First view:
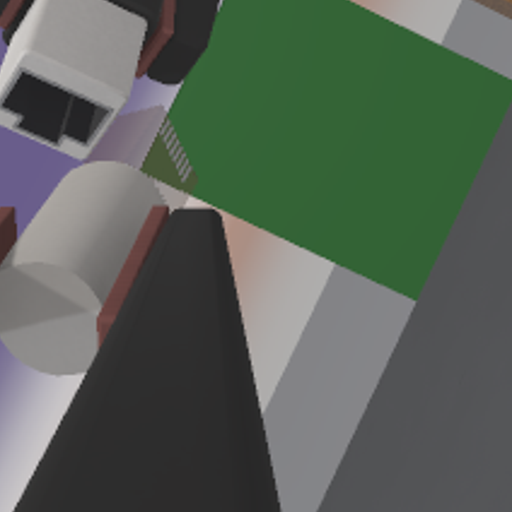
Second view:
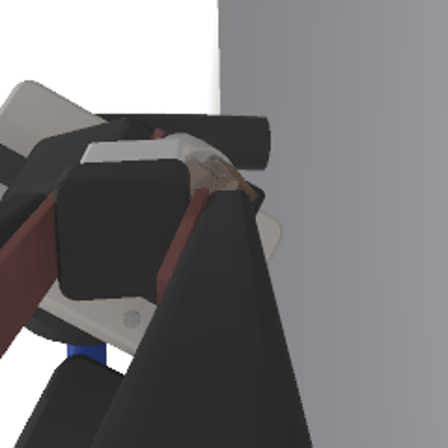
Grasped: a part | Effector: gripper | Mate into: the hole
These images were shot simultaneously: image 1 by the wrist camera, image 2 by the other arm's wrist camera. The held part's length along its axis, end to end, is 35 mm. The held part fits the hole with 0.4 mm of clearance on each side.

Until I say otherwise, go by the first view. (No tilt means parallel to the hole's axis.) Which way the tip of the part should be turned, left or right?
It should be turned to the left.

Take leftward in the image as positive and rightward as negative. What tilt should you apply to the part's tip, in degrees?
13.0°

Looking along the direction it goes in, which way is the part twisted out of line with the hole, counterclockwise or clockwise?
It's twisted 35.1° clockwise out of line.

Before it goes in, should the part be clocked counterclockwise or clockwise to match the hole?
counterclockwise

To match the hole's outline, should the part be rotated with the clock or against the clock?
against

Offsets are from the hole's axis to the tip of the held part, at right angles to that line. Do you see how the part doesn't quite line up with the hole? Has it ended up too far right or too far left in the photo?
It's ended up too far right.

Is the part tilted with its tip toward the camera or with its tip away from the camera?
It's tilted 9.8° with its tip away from the camera.

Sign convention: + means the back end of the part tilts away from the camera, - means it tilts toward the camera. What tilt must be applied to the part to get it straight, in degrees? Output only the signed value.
+9.8

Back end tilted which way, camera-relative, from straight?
Toward the camera.
